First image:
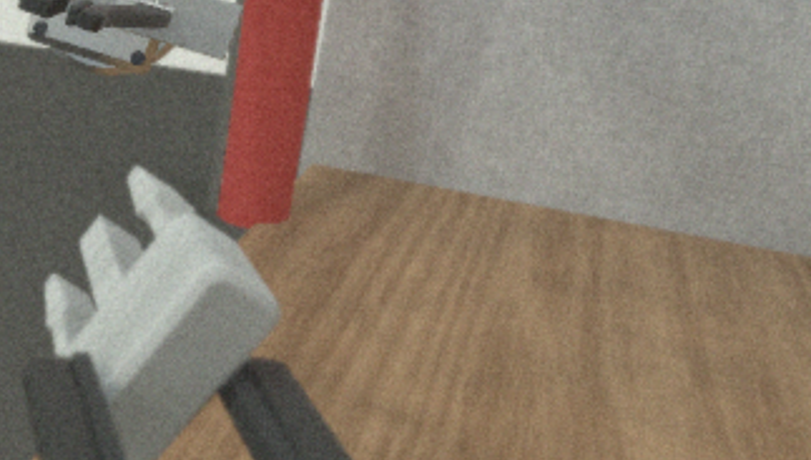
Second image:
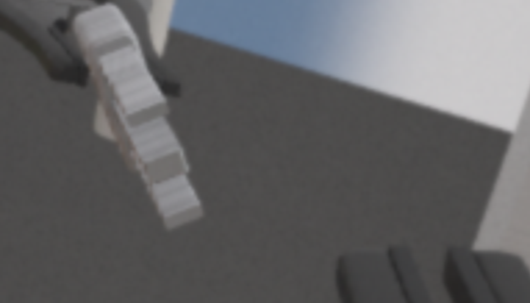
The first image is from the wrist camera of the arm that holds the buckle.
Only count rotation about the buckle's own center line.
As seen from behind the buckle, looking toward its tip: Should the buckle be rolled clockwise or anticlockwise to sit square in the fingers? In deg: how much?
32° anticlockwise
